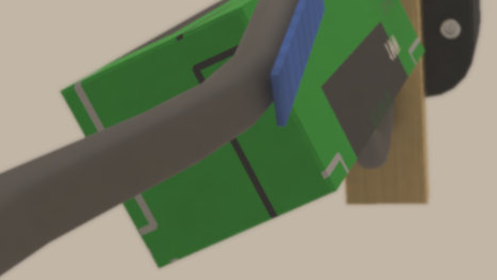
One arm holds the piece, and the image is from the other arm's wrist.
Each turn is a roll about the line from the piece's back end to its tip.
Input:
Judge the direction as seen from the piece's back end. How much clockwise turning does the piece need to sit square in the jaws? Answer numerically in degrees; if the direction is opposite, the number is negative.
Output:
-24
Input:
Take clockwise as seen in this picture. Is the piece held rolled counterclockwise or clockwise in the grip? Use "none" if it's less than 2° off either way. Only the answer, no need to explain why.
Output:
counterclockwise
